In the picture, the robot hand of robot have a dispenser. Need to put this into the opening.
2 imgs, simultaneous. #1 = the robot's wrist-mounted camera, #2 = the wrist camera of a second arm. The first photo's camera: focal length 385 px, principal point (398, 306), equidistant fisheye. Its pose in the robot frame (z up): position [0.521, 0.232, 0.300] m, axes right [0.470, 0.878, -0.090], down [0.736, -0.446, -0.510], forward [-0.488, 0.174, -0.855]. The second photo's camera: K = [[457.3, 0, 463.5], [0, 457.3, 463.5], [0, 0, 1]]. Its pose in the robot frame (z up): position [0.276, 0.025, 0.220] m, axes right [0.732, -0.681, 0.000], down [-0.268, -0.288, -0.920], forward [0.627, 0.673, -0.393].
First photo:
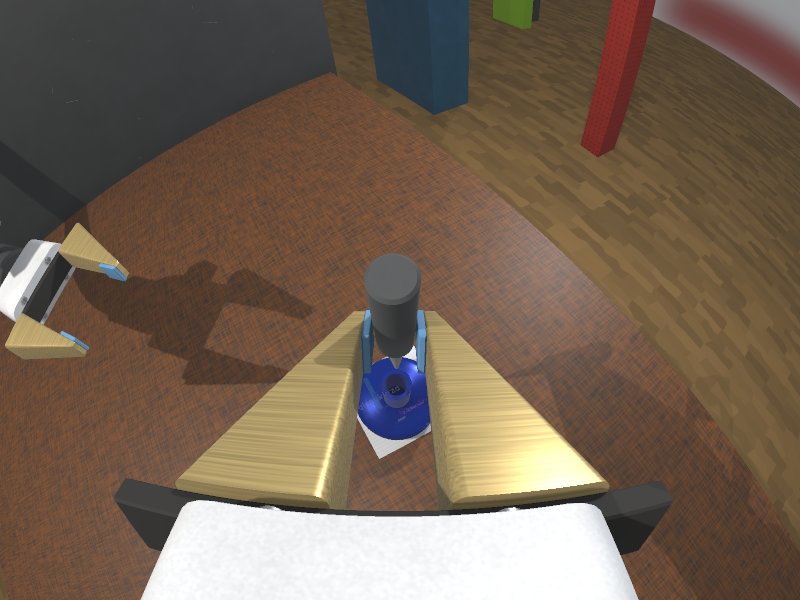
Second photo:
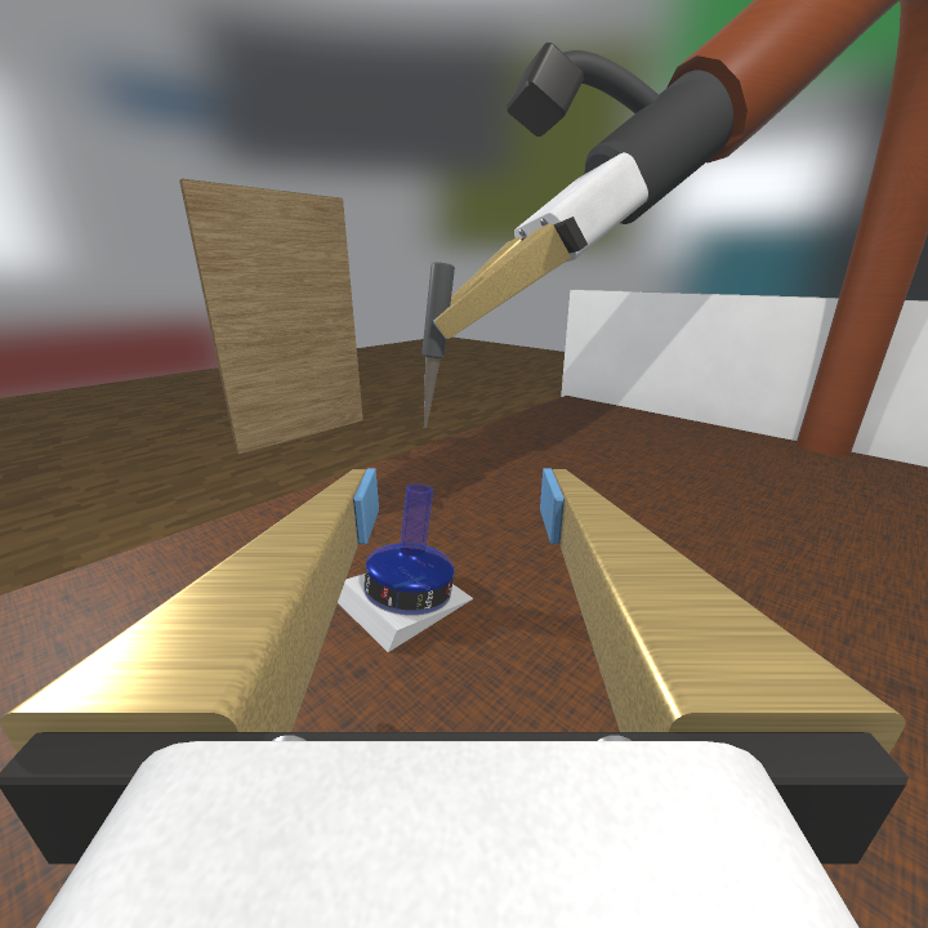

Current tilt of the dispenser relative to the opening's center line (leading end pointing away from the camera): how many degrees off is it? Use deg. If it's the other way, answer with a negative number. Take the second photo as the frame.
0
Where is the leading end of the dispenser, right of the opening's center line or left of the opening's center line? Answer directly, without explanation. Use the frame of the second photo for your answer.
Left
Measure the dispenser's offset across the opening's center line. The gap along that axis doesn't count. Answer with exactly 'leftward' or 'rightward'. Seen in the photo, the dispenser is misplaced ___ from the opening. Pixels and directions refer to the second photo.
leftward
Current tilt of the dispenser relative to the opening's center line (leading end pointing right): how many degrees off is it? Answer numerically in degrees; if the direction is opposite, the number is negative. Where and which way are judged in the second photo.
0
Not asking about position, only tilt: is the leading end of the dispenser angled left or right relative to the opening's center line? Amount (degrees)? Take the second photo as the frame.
0°
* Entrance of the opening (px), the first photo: (396, 384)
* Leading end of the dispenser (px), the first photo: (396, 367)
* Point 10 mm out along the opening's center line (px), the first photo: (396, 381)
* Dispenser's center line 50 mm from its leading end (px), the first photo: (395, 336)
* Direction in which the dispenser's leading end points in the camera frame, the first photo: [0.01, 0.37, 0.93]
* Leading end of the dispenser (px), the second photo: (425, 427)
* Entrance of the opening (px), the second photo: (420, 488)
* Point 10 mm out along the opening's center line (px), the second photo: (421, 474)
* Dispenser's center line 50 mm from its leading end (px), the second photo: (433, 349)
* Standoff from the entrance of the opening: 42 mm
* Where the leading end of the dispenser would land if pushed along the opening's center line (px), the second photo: (417, 488)
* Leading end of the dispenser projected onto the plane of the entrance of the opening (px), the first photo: (396, 382)
